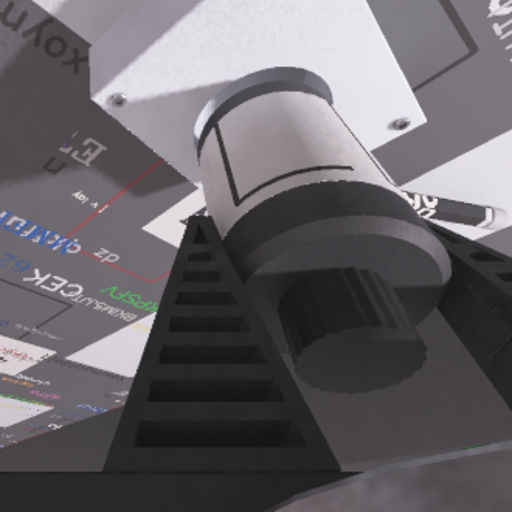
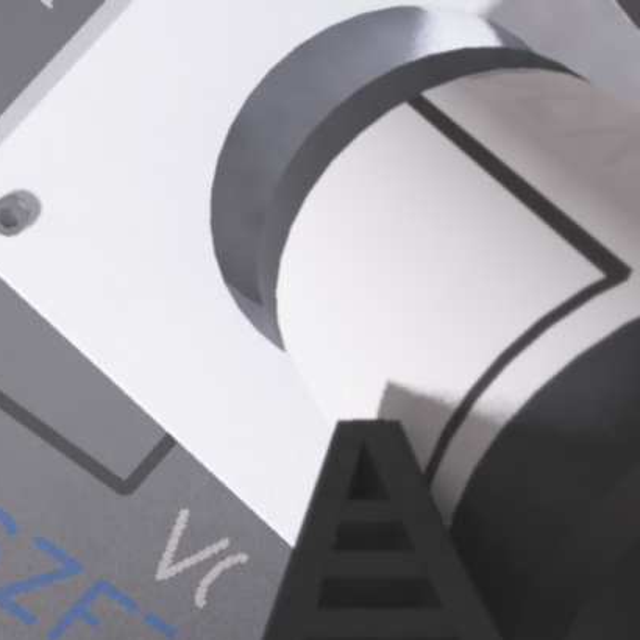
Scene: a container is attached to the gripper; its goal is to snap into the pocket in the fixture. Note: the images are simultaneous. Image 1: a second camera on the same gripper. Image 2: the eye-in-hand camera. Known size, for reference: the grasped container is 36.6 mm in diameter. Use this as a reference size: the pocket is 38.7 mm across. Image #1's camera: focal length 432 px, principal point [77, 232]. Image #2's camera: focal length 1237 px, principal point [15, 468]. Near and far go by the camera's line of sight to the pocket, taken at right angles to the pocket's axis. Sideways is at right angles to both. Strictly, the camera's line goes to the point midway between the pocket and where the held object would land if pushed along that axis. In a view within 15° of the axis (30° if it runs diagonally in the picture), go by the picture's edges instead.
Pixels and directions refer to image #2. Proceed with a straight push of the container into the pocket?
No. Tilt the container's tail end 7° left and 12° up in the image, pivoting on its leading end. Move the container 1.6 mm left and 1.0 mm up in the image. Then guide it straight in.
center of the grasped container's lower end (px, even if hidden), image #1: [263, 142]
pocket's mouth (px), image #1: [260, 126]
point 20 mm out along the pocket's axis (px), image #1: [280, 174]
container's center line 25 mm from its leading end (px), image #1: [285, 193]
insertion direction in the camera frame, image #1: [0.00, -0.79, 0.61]
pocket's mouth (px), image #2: [394, 201]
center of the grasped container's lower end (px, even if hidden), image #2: [432, 227]
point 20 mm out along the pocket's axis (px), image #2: [457, 244]
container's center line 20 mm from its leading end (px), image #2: [524, 322]
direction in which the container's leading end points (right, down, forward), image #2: [-0.12, -0.57, 0.81]
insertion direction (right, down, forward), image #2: [0.00, -0.39, 0.92]
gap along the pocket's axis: 8.1 mm
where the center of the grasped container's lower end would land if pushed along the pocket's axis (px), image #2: [408, 211]
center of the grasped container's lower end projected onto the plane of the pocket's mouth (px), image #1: [256, 123]
